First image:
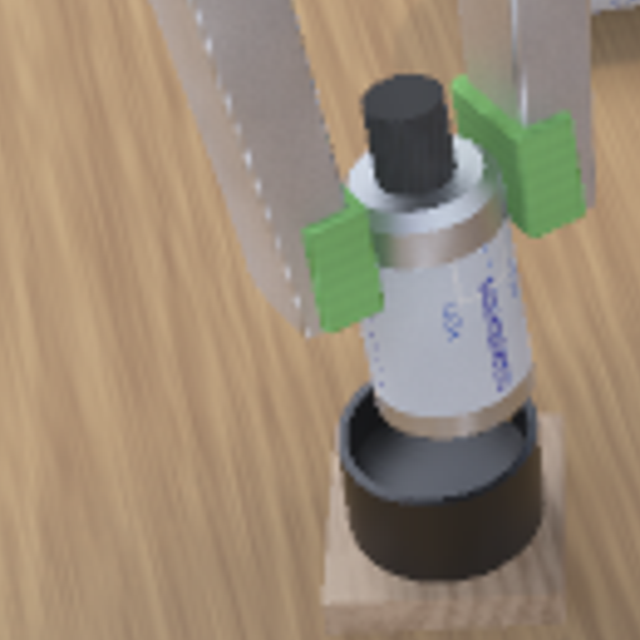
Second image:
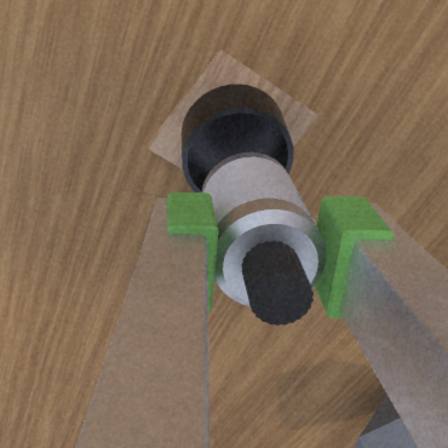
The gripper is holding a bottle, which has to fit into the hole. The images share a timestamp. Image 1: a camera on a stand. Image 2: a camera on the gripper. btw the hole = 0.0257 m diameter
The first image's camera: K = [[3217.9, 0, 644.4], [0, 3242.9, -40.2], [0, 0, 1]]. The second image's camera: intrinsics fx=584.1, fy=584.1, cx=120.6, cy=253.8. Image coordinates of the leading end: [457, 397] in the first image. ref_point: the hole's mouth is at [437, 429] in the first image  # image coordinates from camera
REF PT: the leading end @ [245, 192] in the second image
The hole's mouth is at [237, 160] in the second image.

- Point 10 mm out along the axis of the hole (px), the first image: [431, 379]
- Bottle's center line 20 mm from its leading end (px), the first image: [436, 281]
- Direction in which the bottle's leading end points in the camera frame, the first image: [0.11, 0.85, 0.51]
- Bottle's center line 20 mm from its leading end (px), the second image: [256, 226]
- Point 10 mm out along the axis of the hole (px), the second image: [240, 179]
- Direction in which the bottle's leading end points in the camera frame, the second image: [0.06, -0.47, 0.88]
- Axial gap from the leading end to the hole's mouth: 8.9 mm
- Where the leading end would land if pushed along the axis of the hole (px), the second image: [241, 174]
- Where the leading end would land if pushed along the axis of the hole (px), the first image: [462, 442]
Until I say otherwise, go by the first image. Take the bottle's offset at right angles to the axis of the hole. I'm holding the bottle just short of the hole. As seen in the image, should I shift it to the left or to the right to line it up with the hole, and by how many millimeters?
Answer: To the left, 3.3 mm
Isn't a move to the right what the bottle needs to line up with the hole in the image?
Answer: No
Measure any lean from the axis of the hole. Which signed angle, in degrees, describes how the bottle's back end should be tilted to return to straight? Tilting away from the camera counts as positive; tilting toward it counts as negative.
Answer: -8°
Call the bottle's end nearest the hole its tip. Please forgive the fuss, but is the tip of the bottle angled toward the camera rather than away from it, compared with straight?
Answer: Yes
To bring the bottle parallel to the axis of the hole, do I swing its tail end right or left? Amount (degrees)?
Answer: 3 deg right
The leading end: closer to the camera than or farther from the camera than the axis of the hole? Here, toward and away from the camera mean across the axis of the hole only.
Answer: Closer
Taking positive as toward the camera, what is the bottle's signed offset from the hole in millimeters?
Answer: +3.1 mm
